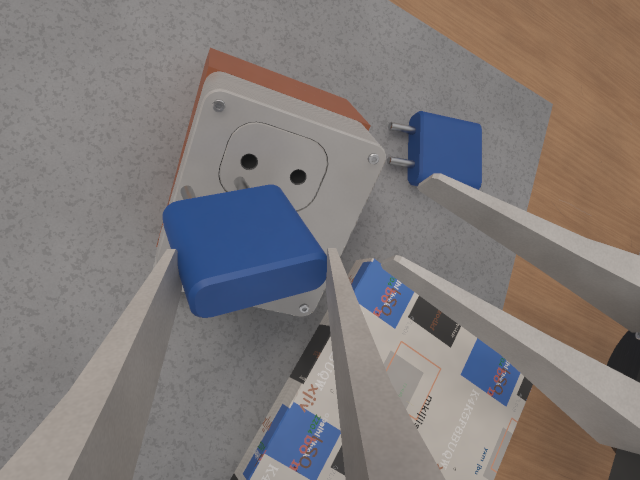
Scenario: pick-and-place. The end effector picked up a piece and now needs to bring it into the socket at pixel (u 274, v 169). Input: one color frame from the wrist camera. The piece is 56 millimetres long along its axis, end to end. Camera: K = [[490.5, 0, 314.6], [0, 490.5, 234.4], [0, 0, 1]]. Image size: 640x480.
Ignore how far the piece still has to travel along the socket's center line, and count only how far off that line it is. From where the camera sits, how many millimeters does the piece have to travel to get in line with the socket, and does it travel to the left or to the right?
22 mm, to the right
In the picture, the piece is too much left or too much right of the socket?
Too much left
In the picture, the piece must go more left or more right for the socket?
More right
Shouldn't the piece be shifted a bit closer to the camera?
Yes
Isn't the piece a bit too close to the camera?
No
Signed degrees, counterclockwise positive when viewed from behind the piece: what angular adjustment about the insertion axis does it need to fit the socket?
-21
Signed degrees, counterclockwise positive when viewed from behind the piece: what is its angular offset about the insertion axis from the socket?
+21
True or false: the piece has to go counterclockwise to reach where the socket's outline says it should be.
False.
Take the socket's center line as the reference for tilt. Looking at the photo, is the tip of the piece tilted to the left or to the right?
To the left.
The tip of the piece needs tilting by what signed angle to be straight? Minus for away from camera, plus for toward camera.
-10°
